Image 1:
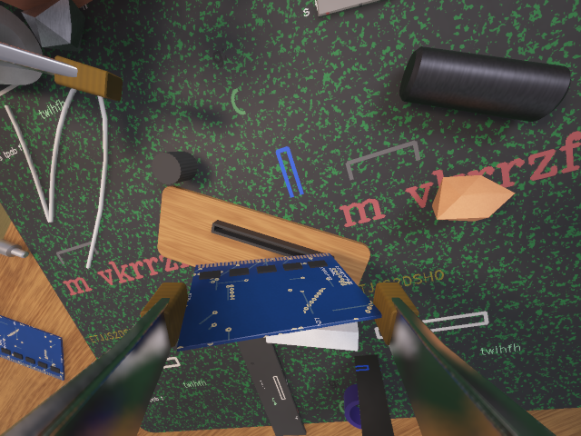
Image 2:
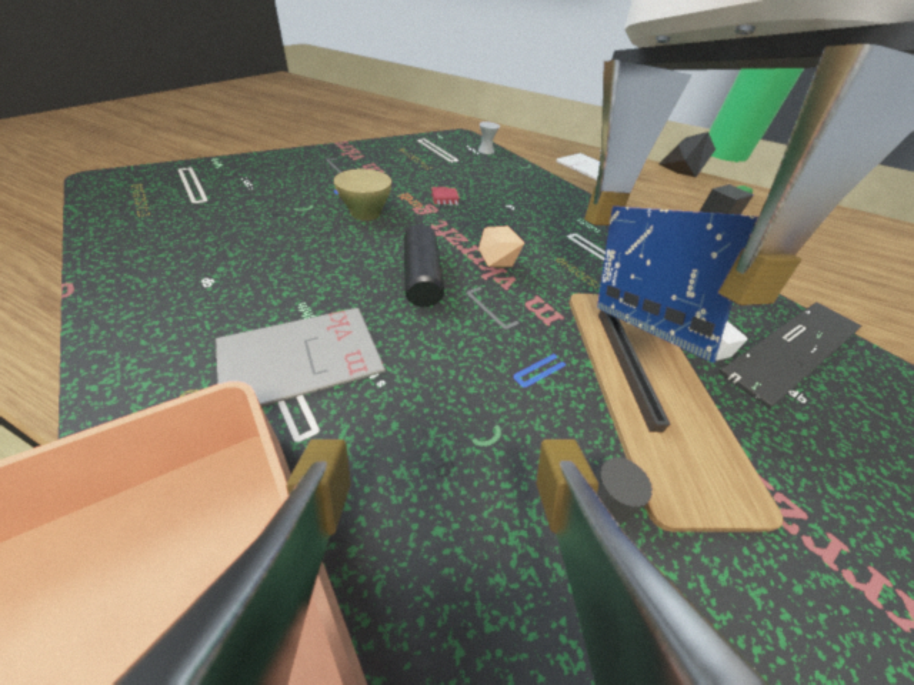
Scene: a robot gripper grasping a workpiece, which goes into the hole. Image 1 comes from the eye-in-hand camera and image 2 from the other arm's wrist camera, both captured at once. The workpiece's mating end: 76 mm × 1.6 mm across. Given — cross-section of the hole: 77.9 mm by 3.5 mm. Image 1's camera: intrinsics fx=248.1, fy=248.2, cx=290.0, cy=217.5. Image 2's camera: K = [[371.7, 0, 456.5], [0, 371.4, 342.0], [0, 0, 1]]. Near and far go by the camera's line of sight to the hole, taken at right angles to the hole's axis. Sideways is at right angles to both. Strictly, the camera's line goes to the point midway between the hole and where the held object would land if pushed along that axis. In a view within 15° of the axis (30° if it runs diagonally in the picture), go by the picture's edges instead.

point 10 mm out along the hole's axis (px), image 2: (639, 343)
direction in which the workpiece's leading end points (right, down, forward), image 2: [0.00, 0.92, 0.39]
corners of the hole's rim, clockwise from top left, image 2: (605, 308), (611, 308), (665, 421), (658, 420)
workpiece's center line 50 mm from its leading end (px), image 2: (667, 224)
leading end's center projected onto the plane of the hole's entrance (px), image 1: (273, 247)
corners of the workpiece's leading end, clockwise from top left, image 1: (199, 264), (326, 252), (326, 255), (199, 267)
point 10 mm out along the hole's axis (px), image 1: (267, 253)
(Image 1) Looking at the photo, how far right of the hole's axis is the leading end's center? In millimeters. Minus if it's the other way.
1.7
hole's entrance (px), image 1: (271, 246)
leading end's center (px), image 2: (645, 330)
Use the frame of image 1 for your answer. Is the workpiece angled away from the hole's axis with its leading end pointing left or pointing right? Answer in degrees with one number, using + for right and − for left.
-21
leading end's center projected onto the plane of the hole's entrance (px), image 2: (630, 354)
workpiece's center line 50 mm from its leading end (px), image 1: (286, 320)
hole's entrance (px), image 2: (631, 356)
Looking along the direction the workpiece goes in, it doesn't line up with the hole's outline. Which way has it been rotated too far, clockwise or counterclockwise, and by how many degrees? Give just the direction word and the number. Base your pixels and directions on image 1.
counterclockwise 13
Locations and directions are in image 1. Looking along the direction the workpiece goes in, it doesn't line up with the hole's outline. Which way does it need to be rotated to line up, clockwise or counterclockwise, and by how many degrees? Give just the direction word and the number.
clockwise 13
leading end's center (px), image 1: (266, 259)
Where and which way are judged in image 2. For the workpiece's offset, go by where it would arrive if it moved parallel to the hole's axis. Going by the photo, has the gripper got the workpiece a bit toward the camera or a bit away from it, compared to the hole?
A bit away from the camera, 1.3 mm.
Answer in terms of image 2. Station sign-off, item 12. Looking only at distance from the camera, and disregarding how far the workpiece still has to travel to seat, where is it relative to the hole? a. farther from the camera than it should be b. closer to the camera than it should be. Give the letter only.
a
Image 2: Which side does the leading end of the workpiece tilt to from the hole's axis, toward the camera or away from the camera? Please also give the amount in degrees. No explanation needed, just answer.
toward, 15°
